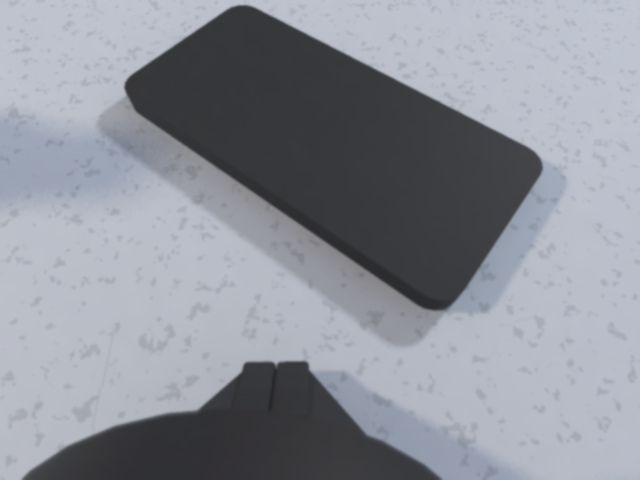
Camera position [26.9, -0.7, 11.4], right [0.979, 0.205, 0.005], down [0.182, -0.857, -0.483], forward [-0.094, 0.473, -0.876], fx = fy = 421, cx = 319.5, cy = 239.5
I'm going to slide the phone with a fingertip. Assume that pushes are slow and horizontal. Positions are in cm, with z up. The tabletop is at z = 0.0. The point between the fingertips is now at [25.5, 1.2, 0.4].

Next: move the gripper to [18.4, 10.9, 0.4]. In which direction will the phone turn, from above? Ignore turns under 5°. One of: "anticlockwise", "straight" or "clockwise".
clockwise

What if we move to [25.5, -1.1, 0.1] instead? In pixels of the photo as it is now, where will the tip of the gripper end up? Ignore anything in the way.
[253, 473]

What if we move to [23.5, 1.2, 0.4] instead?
[203, 358]

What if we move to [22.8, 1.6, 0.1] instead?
[184, 339]

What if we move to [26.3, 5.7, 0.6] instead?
[341, 226]
